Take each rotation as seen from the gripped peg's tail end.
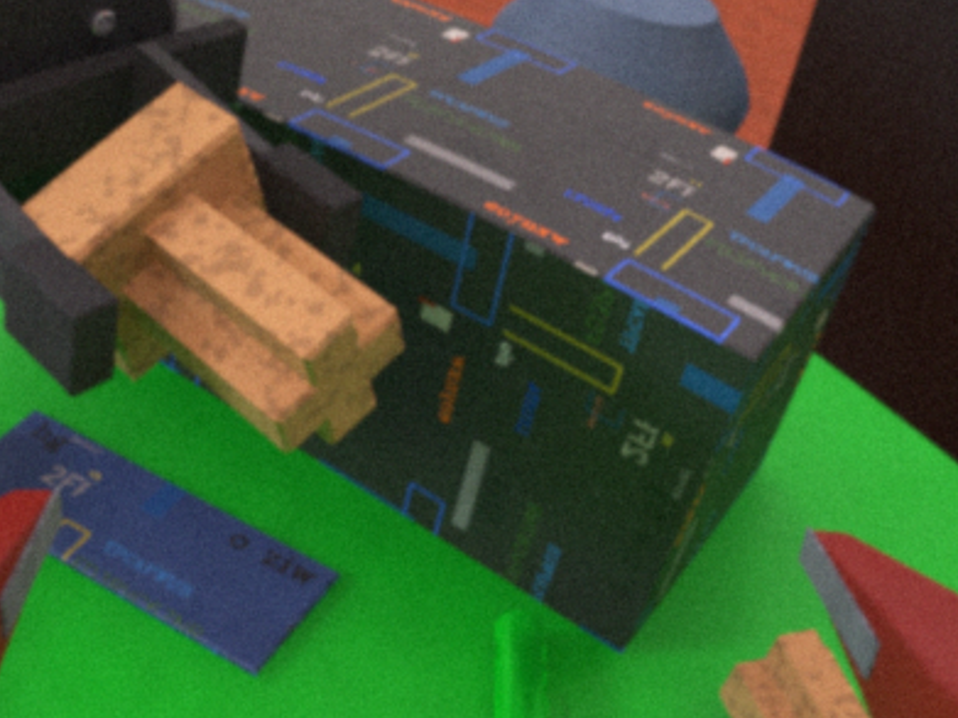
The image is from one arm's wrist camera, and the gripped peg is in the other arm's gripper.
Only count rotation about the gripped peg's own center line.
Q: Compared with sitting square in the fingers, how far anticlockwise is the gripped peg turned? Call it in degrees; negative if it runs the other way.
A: -24

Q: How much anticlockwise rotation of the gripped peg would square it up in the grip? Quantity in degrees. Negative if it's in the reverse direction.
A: 24
